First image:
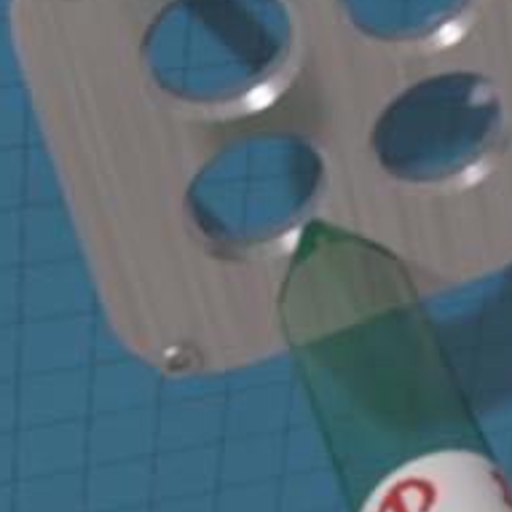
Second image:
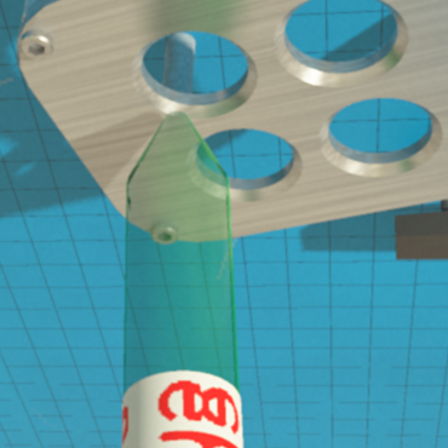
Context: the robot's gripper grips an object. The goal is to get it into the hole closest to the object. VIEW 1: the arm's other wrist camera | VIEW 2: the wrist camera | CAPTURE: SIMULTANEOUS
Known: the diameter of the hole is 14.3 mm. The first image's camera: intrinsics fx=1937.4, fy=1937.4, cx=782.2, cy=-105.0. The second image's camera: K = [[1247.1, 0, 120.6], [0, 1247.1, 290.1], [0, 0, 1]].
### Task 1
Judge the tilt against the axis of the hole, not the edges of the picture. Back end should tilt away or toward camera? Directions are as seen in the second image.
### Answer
away
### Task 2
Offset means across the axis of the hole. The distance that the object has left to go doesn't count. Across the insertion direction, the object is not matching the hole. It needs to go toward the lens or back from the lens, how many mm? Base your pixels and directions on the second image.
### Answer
Toward the lens, 5.4 mm.
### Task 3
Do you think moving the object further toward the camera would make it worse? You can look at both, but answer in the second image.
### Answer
No
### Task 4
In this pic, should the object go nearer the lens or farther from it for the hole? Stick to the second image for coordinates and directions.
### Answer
Nearer
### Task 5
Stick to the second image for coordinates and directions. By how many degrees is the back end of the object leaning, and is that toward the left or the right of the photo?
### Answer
4°, toward the right.
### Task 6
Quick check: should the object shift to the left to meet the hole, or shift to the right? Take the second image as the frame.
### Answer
It should shift to the right.
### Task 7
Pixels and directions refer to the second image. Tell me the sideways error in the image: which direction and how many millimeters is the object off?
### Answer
Left, 1.9 mm
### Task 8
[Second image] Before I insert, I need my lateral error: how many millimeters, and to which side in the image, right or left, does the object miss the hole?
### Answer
1.9 mm, left
